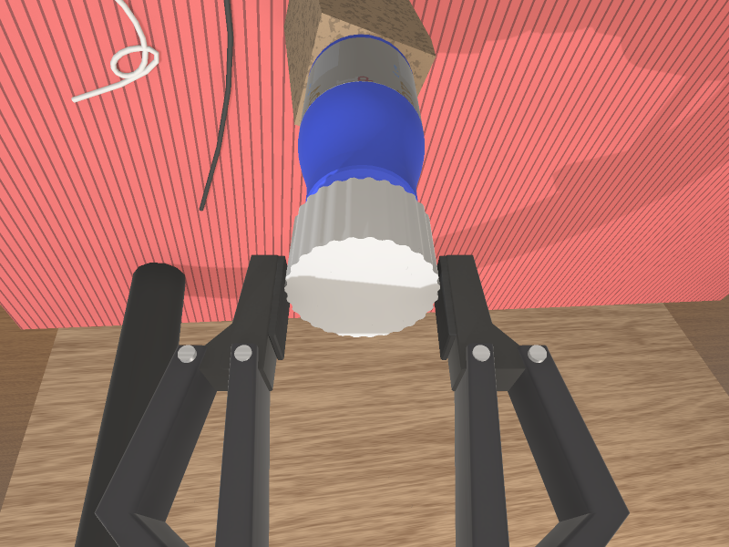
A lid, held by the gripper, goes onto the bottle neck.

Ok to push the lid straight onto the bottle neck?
Yes. It's lined up and straight, so guide it straight on.
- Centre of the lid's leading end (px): (362, 234)
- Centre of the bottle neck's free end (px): (361, 215)
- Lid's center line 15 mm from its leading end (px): (362, 264)
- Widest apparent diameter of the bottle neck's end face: 109 px
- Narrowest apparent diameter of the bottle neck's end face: 84 px
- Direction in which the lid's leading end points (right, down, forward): [0.00, -0.76, 0.65]
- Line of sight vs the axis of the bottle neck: 40°
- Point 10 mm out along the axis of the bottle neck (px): (361, 233)
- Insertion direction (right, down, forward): [0.00, -0.76, 0.65]

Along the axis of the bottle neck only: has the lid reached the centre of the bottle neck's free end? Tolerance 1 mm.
No
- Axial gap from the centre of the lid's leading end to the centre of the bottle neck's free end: 10.6 mm
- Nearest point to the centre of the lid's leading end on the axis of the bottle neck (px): (361, 234)
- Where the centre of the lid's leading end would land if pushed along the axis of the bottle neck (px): (361, 215)
